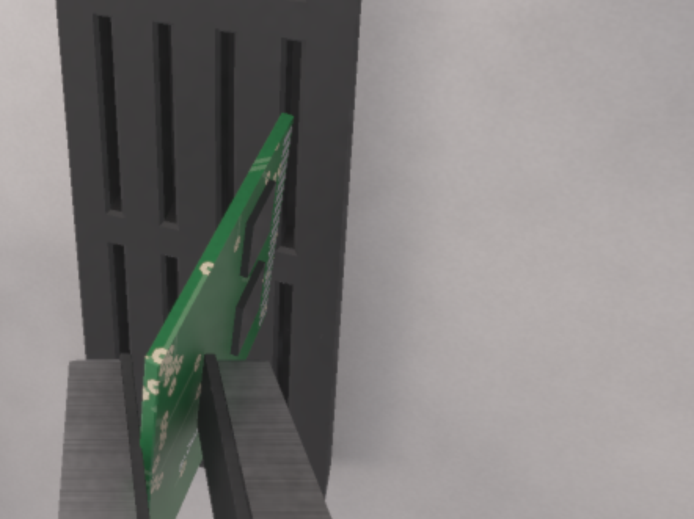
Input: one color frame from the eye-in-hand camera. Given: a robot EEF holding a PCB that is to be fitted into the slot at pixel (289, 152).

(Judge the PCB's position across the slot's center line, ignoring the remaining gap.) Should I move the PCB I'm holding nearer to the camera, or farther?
I should move it nearer.
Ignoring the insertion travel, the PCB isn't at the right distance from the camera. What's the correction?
Bring it closer to the camera.
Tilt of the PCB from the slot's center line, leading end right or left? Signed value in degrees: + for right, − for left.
+6
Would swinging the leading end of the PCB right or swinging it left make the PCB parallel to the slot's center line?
left
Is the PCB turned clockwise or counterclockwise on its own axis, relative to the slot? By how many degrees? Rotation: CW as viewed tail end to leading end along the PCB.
5° clockwise
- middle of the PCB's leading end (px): (273, 218)
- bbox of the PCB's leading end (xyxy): [255, 111, 293, 314]
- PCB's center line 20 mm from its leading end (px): (227, 313)
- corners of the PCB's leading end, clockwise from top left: (282, 111), (293, 115), (266, 314), (255, 310)
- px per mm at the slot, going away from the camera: 5.3
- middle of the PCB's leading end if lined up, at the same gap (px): (278, 189)
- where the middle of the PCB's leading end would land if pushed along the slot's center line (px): (285, 181)
